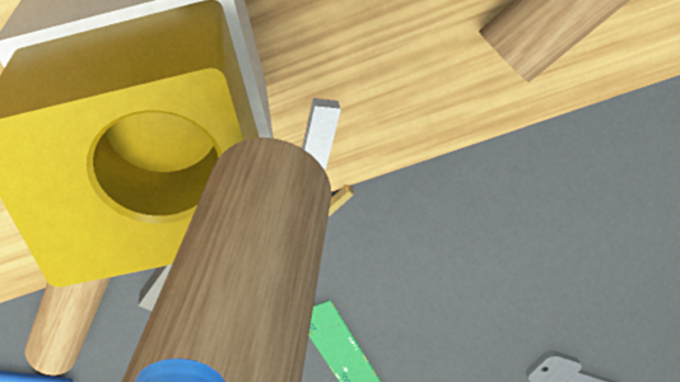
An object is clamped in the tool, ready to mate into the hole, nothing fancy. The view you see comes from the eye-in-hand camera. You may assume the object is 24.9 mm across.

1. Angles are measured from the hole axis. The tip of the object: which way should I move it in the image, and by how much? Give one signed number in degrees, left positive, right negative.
14°
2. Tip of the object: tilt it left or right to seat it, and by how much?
Left by 14°
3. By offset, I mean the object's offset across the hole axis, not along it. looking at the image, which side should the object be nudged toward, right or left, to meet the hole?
left
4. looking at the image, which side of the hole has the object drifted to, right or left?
right
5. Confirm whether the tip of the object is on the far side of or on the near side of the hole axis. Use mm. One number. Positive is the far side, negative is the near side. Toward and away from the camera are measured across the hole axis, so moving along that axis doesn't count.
-11
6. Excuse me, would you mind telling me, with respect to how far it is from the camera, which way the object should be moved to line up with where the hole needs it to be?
Farther from the camera
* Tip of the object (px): (270, 189)
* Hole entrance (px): (155, 170)
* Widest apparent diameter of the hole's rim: 127 px
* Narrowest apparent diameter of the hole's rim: 103 px
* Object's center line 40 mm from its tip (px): (226, 340)
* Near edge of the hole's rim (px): (153, 115)
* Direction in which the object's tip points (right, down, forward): [0.23, -0.53, 0.82]
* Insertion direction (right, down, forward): [-0.01, -0.54, 0.84]
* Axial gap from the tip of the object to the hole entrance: 22 mm
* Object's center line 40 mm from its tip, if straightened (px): (288, 345)
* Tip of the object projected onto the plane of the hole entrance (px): (263, 132)
